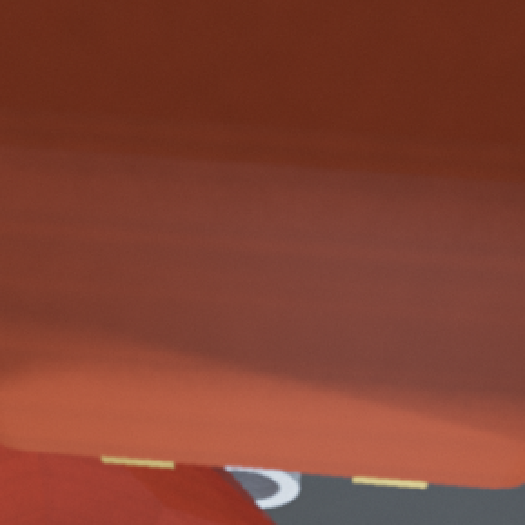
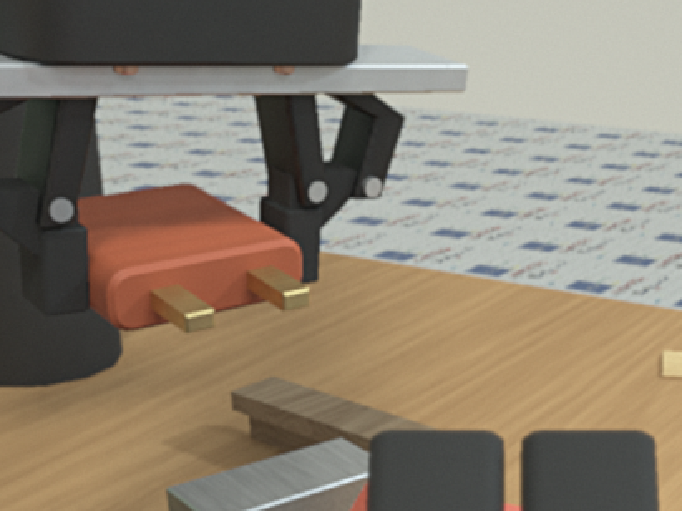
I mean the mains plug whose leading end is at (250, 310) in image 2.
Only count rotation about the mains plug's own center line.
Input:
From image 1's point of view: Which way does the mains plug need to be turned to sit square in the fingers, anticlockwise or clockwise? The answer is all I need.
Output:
Anticlockwise

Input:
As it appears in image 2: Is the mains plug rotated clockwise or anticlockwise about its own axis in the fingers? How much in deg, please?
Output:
4.7° anticlockwise

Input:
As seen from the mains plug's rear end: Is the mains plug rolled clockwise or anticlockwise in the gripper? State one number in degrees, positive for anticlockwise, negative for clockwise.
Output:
-4.7

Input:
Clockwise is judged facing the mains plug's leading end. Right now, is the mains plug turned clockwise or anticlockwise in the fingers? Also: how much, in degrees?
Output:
4.7° anticlockwise

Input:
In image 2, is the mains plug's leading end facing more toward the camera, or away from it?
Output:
Toward
